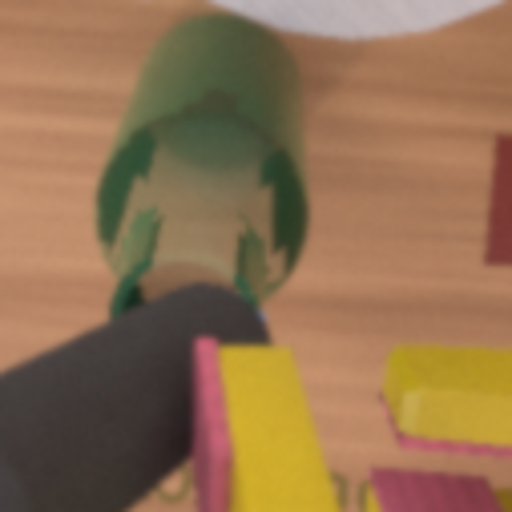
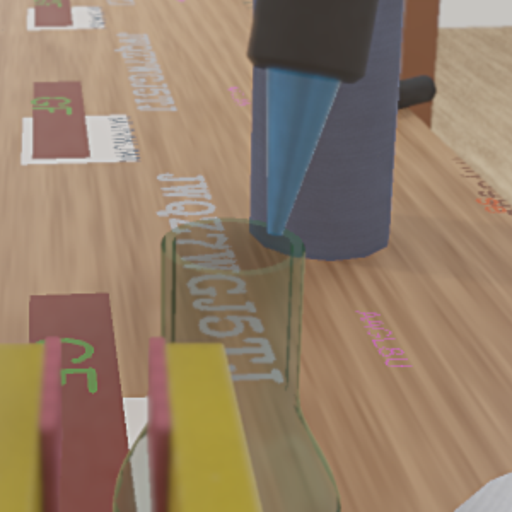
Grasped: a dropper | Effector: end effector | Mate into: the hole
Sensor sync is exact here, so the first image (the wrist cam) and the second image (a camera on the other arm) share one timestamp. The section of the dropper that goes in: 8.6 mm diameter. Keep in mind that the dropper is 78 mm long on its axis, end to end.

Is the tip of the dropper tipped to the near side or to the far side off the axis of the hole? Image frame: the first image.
Far side
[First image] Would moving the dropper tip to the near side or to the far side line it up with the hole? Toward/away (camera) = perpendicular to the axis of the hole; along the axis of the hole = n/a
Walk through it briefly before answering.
The first image: tip at (259, 318), hole at (184, 323)
The second image: tip at (274, 234), hole at (232, 245)
Let g be the gap along the axis, d the offset away from the first image's camera, and s the offset to the right in the first image
s ≈ 8.2 mm
In the first image it looks -1.9 mm out along the axis: 0.4 g + 0.91 d - 0.05 s = -1.9
In the second image it looks 1.4 mm out along the axis: 0.92 g - 0.05 d - 0.4 s = 1.4
Solving: g = 4.9 mm, d = -3.8 mm
Answer: Far side
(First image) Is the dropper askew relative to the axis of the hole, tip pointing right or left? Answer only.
Right
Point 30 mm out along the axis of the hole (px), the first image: (165, 451)
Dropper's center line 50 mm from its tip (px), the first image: (91, 426)
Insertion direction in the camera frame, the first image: [0.14, -0.22, 0.97]
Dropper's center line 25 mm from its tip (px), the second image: (313, 19)
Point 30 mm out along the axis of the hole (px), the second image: (237, 5)
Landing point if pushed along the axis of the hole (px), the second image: (272, 273)
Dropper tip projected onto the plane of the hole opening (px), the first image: (259, 301)
